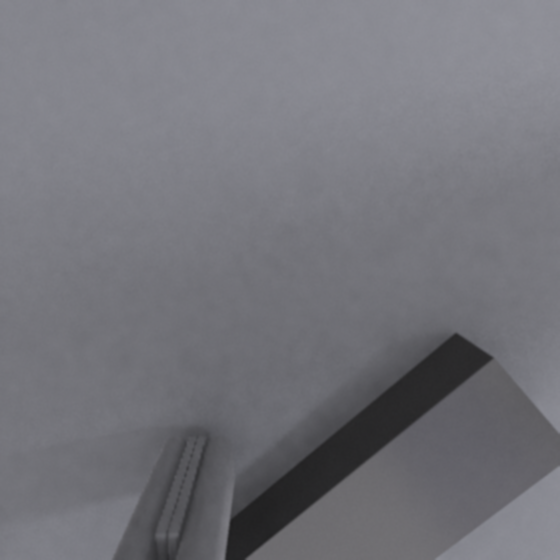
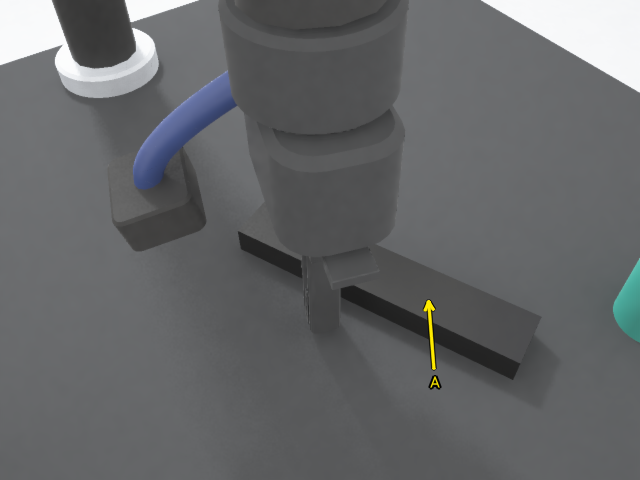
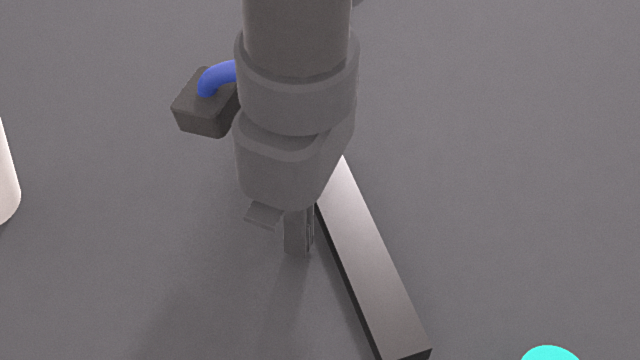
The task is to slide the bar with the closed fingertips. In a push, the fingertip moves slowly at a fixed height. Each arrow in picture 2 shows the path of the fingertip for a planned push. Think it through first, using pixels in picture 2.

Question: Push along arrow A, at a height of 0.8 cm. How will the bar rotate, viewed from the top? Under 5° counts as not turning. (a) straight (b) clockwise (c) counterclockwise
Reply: Center of mass: (379, 280)
Path: (433, 368) to (428, 301)
Looking along the push, its line passes 3.1 cm right of the center of mass.
Pushing on the right turns it counterclockwise.
Answer: c
